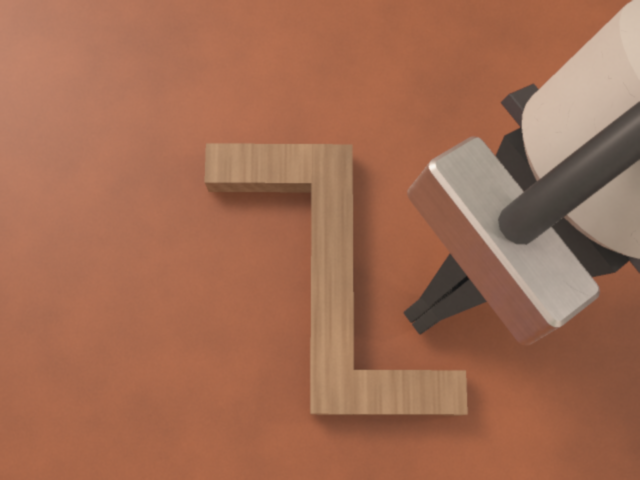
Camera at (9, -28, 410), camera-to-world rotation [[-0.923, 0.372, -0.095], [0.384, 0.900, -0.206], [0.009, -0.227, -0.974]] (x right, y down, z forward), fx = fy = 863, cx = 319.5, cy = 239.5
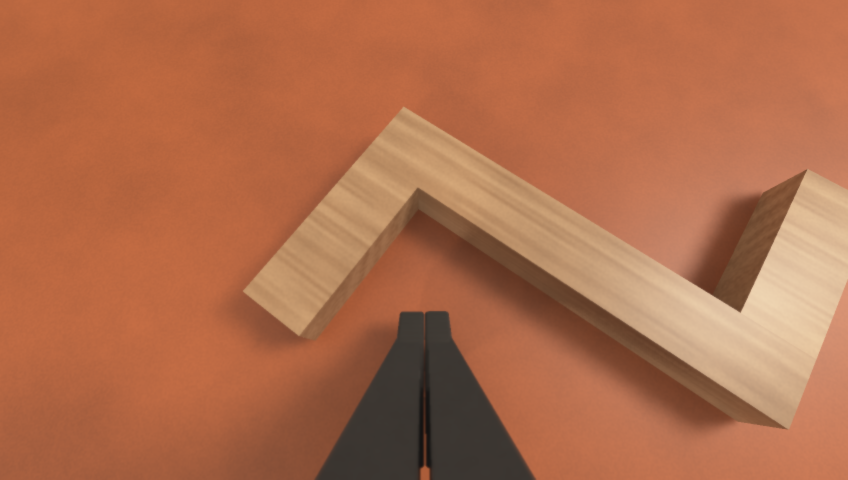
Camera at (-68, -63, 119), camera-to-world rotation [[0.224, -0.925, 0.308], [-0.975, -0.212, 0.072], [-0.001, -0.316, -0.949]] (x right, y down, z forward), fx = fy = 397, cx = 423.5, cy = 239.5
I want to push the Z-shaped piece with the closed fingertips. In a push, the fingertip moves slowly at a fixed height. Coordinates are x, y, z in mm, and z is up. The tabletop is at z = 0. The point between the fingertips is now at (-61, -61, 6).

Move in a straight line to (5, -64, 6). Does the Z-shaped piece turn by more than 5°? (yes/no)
yes
